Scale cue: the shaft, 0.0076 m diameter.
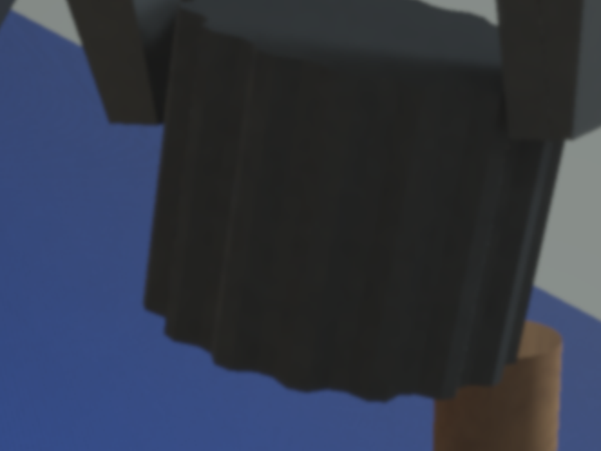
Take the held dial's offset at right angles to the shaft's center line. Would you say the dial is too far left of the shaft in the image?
Yes
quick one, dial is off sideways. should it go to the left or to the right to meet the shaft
to the right
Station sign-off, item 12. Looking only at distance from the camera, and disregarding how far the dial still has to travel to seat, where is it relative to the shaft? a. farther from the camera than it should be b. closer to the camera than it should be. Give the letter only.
b
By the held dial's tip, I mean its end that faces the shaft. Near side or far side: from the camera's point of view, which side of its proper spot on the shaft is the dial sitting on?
Near side
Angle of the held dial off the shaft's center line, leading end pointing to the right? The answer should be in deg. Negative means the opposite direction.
-9
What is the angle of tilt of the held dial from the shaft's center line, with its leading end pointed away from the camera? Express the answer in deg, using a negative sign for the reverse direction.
3
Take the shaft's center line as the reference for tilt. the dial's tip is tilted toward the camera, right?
no
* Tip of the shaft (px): (498, 337)
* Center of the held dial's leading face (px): (333, 319)
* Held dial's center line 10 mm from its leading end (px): (362, 147)
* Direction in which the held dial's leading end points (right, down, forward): [-0.19, 0.88, 0.42]
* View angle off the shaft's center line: 71°
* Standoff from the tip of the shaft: 3 mm
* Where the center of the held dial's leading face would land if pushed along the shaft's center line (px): (333, 365)
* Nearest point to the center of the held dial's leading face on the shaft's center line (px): (499, 293)
